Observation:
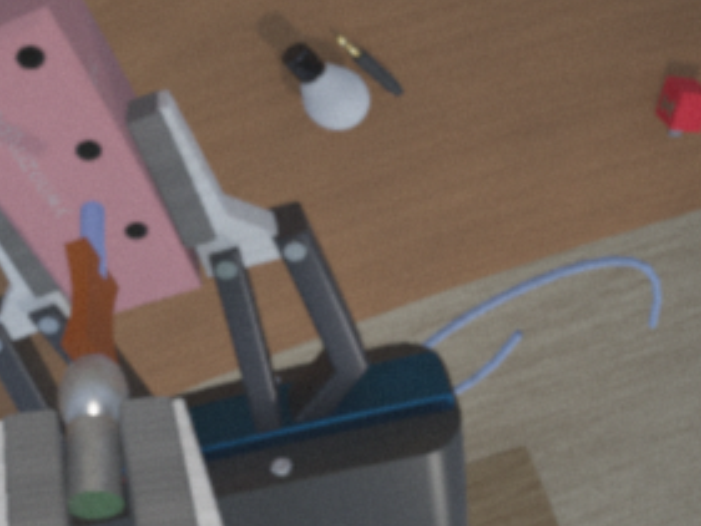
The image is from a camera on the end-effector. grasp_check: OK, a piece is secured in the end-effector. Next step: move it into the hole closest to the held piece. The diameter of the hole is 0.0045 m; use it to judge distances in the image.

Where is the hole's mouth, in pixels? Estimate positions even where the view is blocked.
(88, 150)
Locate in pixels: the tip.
(92, 209)
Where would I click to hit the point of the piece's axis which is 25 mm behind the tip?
(92, 310)
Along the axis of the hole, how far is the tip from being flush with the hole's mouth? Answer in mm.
10 mm
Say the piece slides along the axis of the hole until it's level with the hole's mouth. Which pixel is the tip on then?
(92, 178)
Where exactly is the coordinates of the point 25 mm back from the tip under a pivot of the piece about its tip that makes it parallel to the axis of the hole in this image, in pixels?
(92, 310)
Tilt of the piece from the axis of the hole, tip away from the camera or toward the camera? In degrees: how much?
0.0°
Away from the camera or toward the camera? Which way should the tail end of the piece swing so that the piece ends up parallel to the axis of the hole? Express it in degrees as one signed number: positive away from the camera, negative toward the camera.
0.0
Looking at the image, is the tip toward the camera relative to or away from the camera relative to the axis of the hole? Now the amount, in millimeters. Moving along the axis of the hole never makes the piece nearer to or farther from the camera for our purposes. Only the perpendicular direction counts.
6 mm away
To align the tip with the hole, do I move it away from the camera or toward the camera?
Toward
